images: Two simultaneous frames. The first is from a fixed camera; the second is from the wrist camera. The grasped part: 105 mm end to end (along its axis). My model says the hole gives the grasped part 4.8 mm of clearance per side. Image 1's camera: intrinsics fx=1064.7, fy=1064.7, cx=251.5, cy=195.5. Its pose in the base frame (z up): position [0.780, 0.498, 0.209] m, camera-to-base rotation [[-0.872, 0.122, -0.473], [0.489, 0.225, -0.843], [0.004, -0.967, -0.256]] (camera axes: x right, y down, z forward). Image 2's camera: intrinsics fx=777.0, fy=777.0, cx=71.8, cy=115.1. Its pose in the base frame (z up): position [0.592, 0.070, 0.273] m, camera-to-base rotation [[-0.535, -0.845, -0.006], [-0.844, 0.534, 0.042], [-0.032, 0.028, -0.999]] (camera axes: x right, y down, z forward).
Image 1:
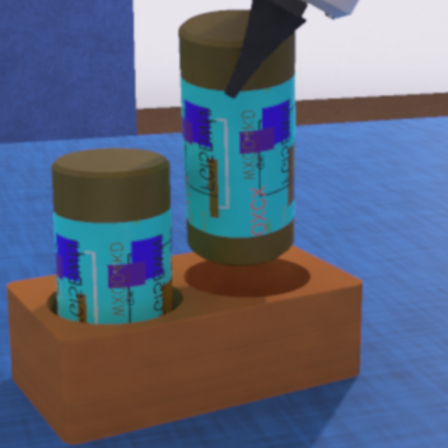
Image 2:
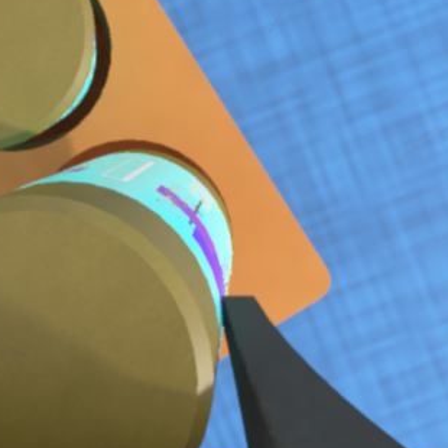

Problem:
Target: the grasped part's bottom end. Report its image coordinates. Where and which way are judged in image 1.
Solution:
(240,241)

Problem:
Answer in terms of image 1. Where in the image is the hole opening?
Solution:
(247,275)

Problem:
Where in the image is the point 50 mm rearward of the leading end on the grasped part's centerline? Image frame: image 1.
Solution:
(238,143)

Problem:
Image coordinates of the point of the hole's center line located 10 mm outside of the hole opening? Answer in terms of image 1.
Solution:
(247,255)

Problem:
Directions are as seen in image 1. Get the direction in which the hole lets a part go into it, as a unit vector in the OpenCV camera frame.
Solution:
[0.00, 0.97, 0.26]

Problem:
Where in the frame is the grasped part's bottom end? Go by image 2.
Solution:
(139,240)

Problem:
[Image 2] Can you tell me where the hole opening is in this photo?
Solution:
(130,240)

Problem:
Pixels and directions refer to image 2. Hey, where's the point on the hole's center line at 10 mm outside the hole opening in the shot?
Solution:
(132,247)

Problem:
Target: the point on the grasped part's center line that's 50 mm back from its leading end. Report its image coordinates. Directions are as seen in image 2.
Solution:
(105,283)

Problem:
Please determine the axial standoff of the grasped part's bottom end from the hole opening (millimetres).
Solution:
16 mm

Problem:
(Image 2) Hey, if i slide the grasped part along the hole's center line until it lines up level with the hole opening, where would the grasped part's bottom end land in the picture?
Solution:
(136,230)

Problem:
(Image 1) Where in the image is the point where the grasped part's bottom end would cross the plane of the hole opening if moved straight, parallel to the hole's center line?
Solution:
(240,274)

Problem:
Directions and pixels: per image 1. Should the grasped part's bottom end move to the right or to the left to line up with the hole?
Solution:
right

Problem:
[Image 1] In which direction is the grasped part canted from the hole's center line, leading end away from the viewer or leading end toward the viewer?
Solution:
away

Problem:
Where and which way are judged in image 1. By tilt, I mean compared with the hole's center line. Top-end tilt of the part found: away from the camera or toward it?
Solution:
The top end is tilted 11.3° toward the camera.

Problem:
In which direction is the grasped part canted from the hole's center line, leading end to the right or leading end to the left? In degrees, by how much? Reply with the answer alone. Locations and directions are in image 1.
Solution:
right, 0.9 degrees

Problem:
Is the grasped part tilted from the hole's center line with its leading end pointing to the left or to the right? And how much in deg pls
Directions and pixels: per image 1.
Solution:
right, 0.9 degrees

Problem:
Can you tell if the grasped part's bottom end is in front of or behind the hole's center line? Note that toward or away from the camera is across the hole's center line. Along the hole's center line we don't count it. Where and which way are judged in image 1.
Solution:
behind

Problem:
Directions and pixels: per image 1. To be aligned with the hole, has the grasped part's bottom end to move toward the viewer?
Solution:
yes

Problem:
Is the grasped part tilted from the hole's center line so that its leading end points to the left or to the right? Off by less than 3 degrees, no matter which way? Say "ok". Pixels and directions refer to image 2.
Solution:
right

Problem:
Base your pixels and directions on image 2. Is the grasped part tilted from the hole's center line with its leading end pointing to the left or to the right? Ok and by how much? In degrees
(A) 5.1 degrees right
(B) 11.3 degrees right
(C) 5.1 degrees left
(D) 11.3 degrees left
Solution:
B

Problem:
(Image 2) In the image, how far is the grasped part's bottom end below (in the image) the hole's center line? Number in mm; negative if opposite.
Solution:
-3

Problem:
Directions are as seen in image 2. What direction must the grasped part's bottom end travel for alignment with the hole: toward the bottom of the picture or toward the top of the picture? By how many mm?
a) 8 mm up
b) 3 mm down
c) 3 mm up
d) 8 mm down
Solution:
b
